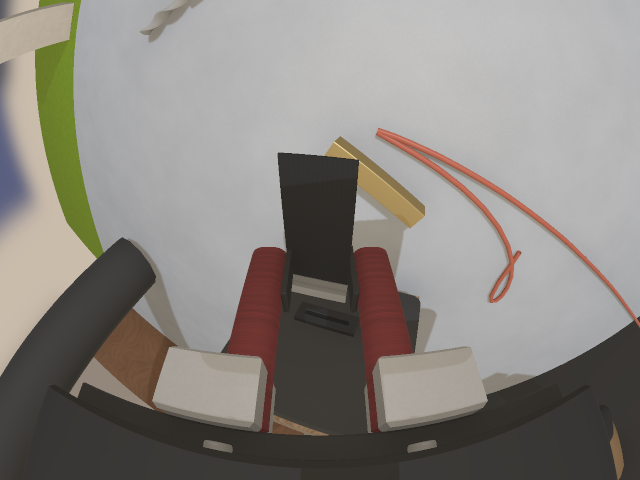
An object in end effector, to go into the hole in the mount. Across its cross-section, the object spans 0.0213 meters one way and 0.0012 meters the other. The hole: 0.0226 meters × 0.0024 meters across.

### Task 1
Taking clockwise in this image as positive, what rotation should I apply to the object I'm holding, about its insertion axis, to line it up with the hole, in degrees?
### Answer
+4°

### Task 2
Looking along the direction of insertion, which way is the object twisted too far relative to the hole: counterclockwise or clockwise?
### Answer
counterclockwise

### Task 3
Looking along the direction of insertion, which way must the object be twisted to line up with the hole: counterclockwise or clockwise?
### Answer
clockwise

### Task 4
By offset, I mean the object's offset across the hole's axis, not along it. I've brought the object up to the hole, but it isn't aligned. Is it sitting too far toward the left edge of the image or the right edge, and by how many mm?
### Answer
The left edge, 4.0 mm

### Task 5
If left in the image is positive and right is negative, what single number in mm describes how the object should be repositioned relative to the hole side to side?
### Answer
-4.0 mm

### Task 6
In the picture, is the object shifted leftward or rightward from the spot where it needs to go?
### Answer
It's shifted leftward.

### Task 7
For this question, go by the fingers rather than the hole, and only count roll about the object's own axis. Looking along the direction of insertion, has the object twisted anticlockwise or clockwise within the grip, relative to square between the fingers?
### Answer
clockwise

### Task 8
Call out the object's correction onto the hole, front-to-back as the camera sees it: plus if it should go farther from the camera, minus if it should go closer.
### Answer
+10.2 mm
